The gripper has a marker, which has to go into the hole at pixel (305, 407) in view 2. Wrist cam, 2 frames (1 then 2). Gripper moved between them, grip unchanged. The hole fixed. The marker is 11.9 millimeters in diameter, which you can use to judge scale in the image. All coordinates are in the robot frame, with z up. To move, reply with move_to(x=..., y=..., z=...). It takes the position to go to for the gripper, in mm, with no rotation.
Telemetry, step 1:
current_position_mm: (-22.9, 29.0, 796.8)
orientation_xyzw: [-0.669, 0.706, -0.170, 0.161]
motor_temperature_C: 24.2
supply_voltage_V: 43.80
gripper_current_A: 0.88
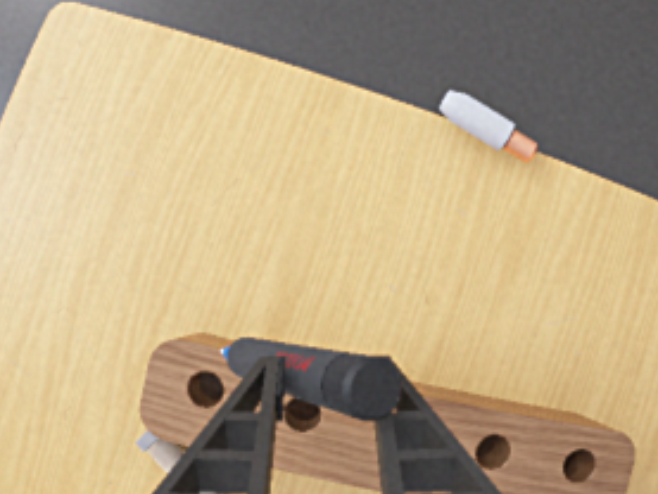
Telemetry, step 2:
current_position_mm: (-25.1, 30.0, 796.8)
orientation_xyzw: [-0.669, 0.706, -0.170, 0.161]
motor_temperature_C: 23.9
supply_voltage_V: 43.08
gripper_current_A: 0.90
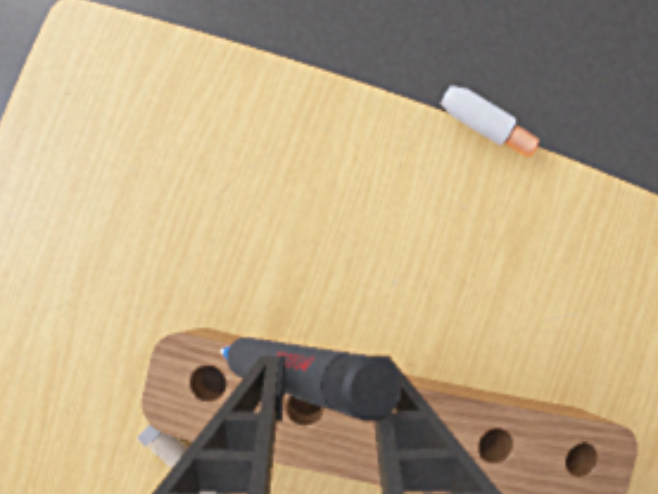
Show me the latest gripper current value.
0.90 A
